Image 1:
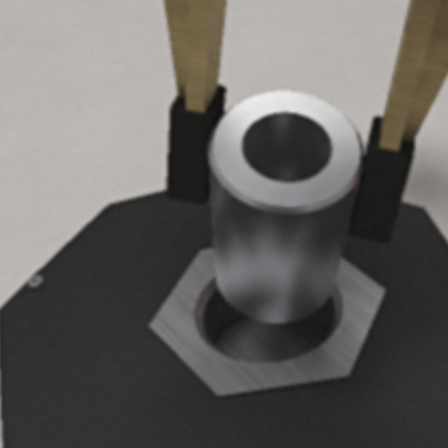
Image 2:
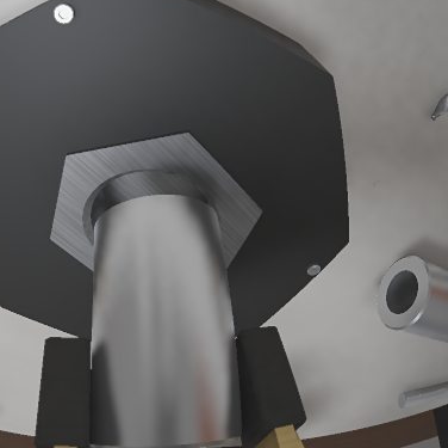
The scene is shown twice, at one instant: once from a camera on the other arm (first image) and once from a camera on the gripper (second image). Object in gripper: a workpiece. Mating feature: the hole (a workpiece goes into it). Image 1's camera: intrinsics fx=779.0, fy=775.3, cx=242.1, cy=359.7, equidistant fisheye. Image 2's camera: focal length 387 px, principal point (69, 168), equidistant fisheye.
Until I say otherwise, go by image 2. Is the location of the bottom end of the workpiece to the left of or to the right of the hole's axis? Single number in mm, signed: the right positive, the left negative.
1.6
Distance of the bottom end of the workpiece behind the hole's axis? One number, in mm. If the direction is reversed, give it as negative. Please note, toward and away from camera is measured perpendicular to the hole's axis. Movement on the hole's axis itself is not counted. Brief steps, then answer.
Image 2: tip at (156, 229), hole at (150, 227)
Image 1: tip at (275, 268), hole at (268, 307)
Let g be the gap along the axis, d the offset away from image 2's camera, and s the offset to the right in image 2
s ≈ 1.6 mm
In image 2 it looks 0.3 mm out along the axis: 0.67 g + 0.74 d - 0.01 s = 0.3
In image 1 it looks 9.9 mm out along the axis: 0.71 g - 0.68 d - 0.16 s = 9.9
Solving: g = 7.9 mm, d = -6.7 mm
Final answer: -6.7
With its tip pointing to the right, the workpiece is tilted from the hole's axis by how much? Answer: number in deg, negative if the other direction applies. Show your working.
Tip at (156, 229)
50 mm back along its center line: (165, 439)
If it were straight, that would be at (129, 426)
The difference has a component of 42.7 px to the right
At about 5.34 px/mm, that's 42.7 / 5.34 = 8.0 mm
Its tail end leans asin(8.0 / 50) = 9° that way, so its tip points to the left
Final answer: -9
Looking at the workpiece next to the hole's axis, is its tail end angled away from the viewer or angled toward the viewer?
away
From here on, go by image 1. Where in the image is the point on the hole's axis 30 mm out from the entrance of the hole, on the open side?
(258, 216)
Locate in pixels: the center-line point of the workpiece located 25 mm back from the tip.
(280, 216)
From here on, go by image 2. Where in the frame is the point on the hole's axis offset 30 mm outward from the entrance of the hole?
(138, 317)
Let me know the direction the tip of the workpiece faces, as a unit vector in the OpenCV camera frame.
[0.05, -0.79, 0.61]
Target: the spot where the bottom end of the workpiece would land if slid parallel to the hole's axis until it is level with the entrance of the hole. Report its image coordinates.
(158, 209)
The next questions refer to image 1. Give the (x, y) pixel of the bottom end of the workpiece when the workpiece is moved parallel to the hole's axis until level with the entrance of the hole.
(278, 289)
